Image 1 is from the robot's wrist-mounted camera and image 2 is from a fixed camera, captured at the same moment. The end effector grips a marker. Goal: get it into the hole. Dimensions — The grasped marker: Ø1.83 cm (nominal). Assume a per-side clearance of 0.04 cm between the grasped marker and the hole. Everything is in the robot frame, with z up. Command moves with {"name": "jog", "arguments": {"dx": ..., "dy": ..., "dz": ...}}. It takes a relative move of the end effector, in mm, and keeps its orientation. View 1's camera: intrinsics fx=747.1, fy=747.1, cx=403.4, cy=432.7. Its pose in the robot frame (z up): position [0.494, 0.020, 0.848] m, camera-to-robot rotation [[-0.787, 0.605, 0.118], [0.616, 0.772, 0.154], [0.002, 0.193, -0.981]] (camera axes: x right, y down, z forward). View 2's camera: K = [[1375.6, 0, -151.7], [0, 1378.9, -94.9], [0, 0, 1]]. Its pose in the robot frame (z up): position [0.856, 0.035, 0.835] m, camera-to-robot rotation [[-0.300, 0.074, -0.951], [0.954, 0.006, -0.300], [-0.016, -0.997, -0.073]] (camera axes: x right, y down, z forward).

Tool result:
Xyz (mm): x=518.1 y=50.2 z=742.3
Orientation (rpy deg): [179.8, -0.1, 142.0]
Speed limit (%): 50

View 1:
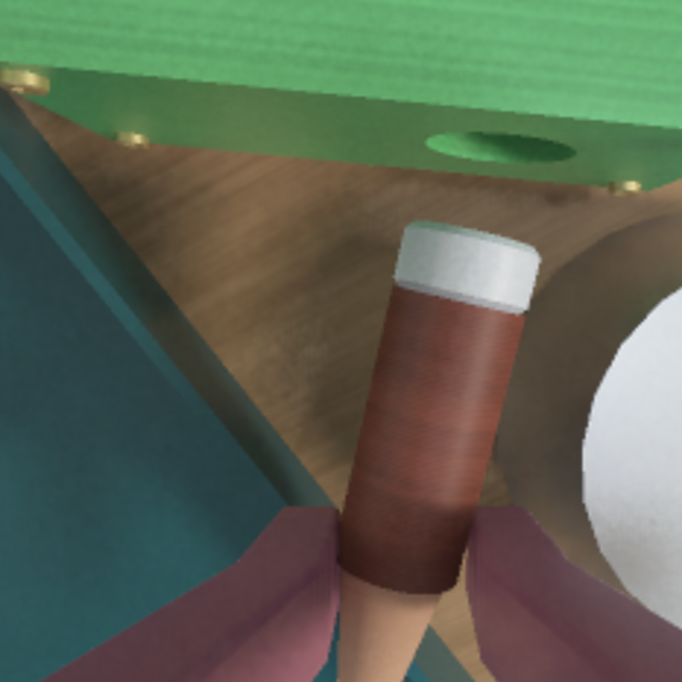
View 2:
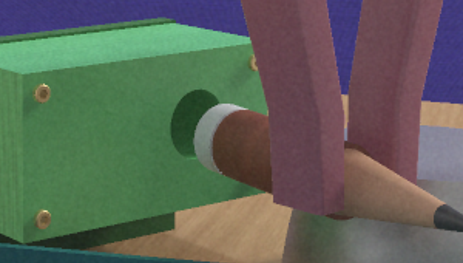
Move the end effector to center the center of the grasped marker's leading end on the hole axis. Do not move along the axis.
{"name": "jog", "arguments": {"dx": -1.5, "dy": 1.4, "dz": 1.0}}
